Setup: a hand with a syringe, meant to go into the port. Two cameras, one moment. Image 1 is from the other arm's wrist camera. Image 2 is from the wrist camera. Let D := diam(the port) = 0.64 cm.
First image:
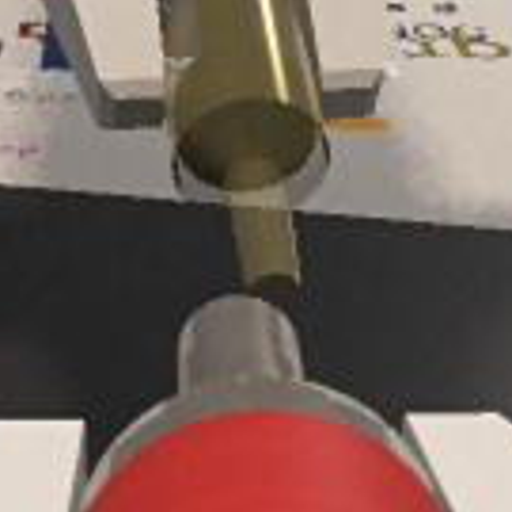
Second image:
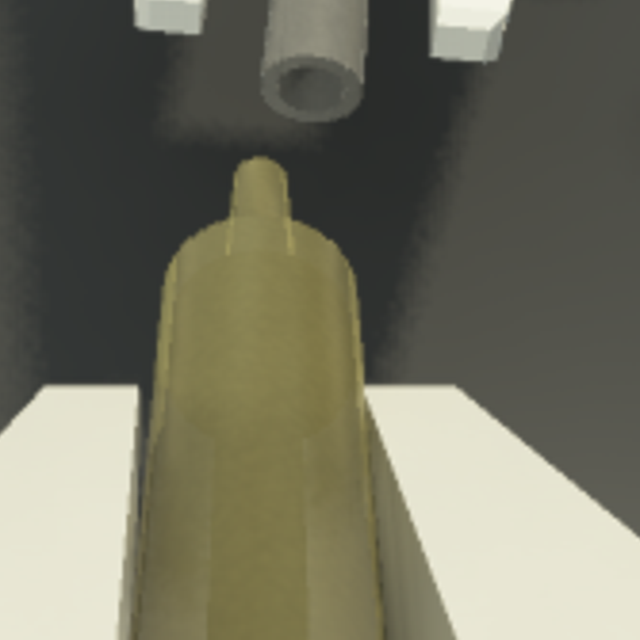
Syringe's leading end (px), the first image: [274, 293]
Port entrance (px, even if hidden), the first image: [237, 352]
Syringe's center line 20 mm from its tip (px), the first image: [247, 143]
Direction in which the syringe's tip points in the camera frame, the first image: [0.09, 0.58, -0.81]
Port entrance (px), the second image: [311, 89]
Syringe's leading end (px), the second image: [260, 180]
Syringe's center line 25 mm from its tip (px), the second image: [259, 359]
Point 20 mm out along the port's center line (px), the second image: [294, 270]
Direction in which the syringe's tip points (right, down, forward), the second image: [0.02, -0.43, 0.90]
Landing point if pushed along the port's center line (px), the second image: [271, 84]
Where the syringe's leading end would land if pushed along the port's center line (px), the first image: [284, 349]
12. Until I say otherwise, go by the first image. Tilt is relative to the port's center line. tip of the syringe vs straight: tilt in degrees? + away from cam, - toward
+22°
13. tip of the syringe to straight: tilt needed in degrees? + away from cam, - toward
-22°
